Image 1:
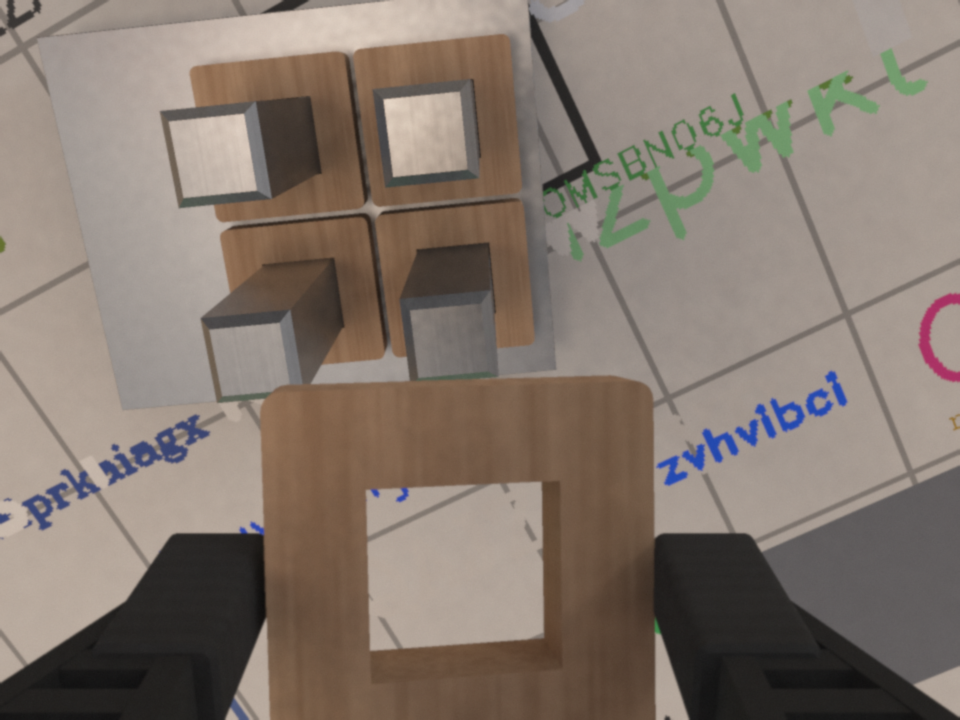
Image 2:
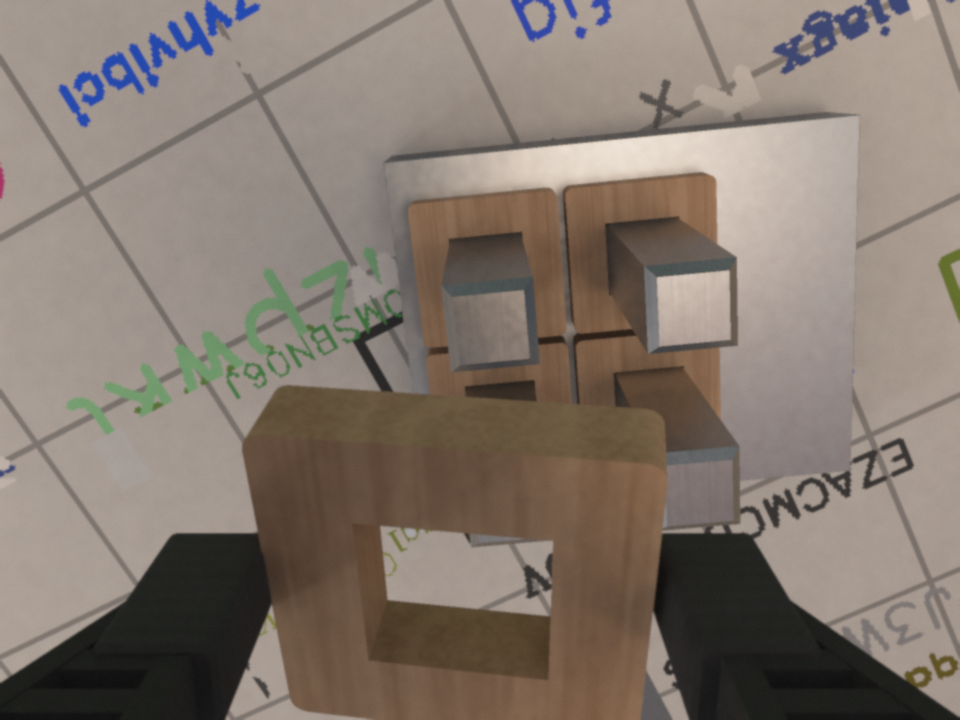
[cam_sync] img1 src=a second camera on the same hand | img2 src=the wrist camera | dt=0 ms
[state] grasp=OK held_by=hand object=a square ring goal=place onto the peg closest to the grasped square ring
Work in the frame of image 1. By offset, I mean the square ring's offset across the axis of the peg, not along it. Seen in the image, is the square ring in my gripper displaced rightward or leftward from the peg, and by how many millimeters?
Rightward, 3 mm
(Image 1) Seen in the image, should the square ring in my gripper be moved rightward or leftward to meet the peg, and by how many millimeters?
Leftward, 3 mm
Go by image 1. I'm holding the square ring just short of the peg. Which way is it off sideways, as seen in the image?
Right.
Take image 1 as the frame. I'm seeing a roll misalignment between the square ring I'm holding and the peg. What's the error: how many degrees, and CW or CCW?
6° CW
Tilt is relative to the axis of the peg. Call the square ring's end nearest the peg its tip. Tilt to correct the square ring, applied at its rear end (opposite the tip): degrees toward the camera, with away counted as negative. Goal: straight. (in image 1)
-15°
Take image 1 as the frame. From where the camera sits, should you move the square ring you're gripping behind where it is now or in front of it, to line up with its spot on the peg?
Behind
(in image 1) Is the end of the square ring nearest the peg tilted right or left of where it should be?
left
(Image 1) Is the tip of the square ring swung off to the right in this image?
No.
